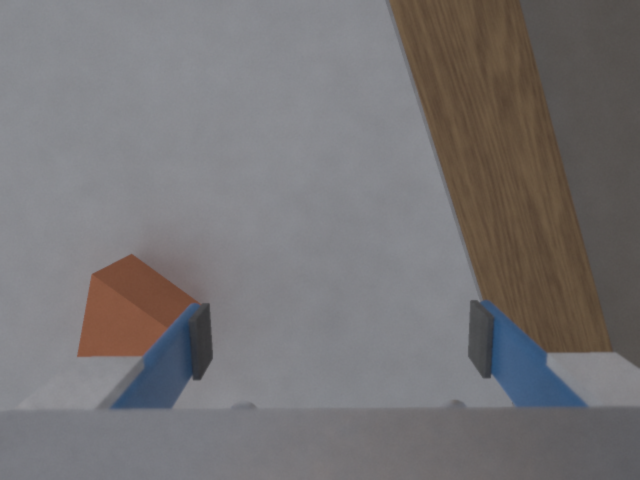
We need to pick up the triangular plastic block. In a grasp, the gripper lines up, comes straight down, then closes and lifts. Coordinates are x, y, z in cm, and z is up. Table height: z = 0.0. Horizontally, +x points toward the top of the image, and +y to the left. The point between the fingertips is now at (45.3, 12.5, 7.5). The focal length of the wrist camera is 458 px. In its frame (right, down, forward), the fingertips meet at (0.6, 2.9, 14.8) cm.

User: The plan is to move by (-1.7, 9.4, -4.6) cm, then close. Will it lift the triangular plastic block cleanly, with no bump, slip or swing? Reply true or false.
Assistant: true

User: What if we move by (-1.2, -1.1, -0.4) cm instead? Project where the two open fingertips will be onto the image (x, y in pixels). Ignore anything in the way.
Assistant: (247, 360) and (495, 358)

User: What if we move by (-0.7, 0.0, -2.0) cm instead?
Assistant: (226, 328) and (450, 326)

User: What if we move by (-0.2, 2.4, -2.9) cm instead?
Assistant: (168, 305) and (381, 303)

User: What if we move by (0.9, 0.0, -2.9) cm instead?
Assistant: (230, 279) and (446, 277)

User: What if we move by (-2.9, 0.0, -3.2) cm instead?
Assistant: (234, 368) and (440, 366)

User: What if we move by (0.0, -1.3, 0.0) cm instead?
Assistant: (251, 330) and (508, 328)

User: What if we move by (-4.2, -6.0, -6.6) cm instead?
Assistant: (374, 362) and (548, 361)
